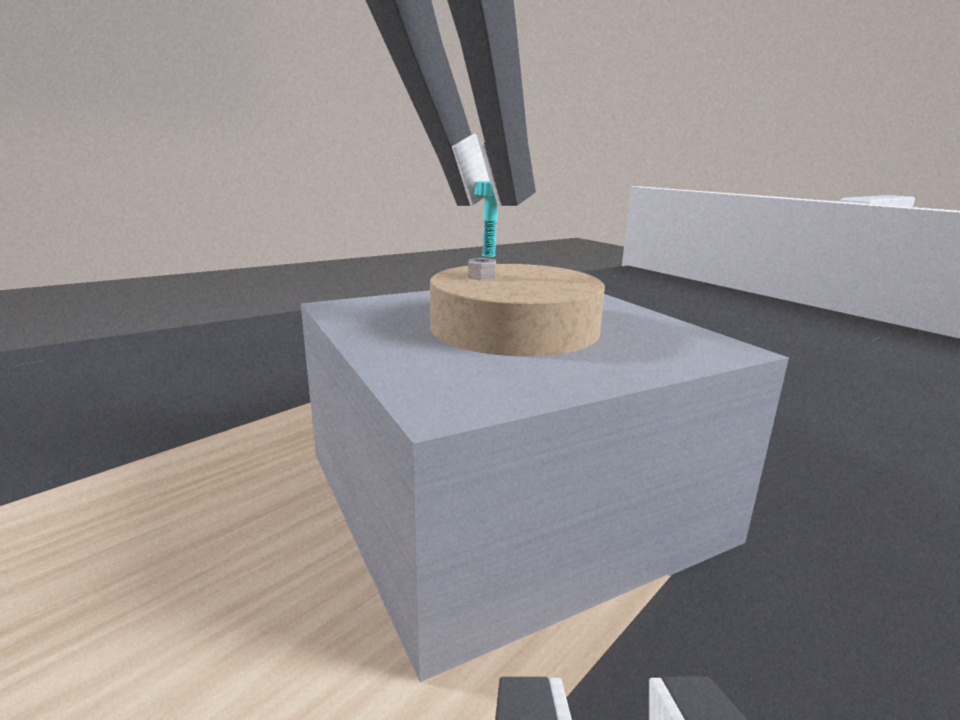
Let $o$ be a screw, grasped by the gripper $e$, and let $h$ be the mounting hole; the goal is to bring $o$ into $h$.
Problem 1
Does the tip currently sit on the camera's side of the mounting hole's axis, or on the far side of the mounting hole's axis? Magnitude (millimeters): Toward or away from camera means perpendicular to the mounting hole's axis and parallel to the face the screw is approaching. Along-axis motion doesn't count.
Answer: Hard to tell from this view: somewhere between 7 mm to the camera's side and 4 mm to the far side. I'd look again from closer, or from another side.
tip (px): (488, 255)
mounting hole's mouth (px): (481, 260)
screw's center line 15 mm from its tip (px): (490, 220)
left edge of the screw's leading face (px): (482, 255)
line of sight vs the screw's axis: 79°
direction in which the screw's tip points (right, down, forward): [-0.04, 0.93, 0.37]
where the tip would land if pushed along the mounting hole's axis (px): (488, 260)
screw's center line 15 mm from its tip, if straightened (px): (489, 220)
